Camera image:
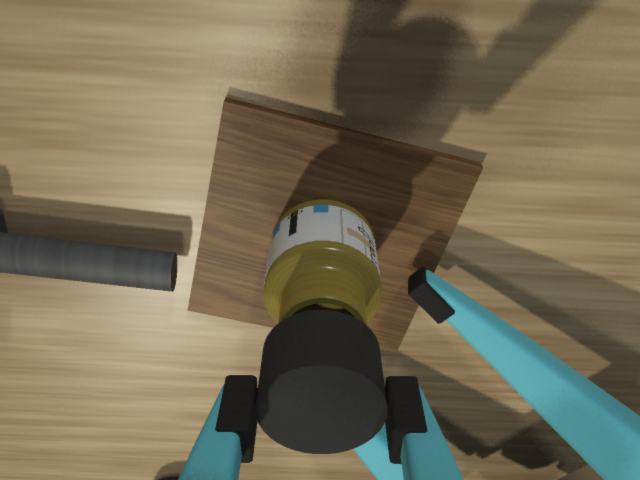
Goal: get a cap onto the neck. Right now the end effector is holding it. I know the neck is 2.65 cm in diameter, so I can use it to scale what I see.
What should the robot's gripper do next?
It's lined up and straight, so guide it straight on.
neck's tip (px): (322, 332)
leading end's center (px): (321, 354)
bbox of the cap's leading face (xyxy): [263, 309, 379, 394]
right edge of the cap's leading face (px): (379, 354)
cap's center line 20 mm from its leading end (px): (321, 412)
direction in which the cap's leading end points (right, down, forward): [0.01, -0.54, 0.84]
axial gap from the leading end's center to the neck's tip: 8.8 mm
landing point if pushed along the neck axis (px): (321, 332)
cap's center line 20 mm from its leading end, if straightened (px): (321, 412)
